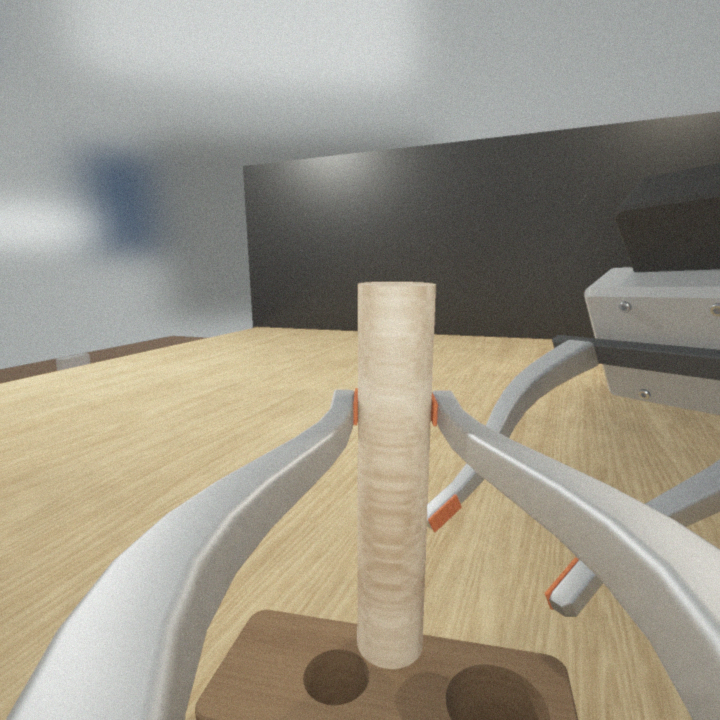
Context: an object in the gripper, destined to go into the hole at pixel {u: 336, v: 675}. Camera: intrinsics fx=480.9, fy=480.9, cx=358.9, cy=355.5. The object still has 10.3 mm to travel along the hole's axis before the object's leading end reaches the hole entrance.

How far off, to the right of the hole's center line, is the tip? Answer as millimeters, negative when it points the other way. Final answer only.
16.3
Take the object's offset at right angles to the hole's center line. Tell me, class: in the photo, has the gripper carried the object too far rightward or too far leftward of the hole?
It has carried it too far rightward.
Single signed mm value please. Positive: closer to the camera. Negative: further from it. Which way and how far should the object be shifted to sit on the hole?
1.3
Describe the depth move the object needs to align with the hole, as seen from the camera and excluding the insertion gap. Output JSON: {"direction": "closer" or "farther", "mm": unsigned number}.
{"direction": "closer", "mm": 1.3}
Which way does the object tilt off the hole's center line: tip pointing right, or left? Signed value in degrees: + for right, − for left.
-1
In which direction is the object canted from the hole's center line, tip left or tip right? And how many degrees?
1° left
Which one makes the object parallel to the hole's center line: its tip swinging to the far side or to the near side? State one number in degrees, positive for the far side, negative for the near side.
-1
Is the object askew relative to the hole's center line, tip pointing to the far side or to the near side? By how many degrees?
1° to the far side
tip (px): (389, 641)
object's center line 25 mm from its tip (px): (391, 567)
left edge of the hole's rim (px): (303, 676)
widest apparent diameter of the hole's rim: 67 px
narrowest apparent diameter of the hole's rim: 55 px
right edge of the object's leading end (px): (422, 641)
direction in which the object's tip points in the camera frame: [0.00, 0.98, 0.21]
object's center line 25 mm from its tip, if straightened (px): (389, 567)
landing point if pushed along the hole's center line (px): (390, 670)
